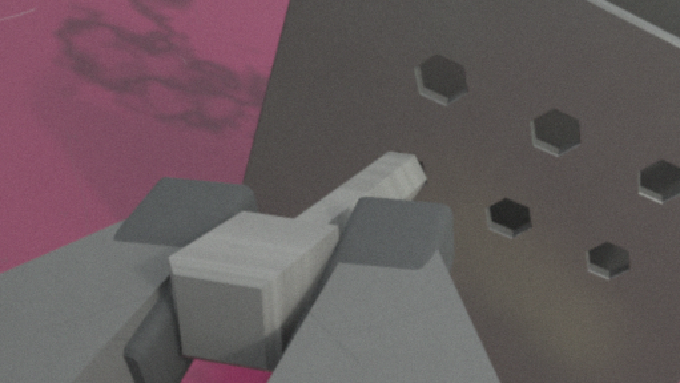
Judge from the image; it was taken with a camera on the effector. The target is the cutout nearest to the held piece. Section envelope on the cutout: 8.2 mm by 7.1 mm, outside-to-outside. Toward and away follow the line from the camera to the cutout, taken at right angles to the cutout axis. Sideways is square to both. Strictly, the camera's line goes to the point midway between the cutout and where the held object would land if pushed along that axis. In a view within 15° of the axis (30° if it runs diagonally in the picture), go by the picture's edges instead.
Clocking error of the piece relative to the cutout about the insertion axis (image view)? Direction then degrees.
CCW 22 deg

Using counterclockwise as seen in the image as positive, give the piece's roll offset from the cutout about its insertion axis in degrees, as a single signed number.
22

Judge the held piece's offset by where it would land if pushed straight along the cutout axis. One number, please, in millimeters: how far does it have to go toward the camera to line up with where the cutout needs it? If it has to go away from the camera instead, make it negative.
+5.3 mm

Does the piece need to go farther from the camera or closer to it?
Closer to the camera, by 5.3 mm.

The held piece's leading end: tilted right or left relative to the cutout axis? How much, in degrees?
12° right

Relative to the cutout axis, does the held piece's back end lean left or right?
left

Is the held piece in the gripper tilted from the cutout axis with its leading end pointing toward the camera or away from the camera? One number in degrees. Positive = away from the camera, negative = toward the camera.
12

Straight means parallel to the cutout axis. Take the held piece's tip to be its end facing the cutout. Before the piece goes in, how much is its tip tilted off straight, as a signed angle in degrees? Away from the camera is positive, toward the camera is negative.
+12°
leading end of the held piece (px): (402, 174)
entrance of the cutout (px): (441, 80)
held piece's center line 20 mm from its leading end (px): (339, 225)
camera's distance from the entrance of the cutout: 12.6 cm
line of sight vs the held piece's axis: 27°
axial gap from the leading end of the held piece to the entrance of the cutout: 17.9 mm
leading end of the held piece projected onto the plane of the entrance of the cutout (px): (430, 109)
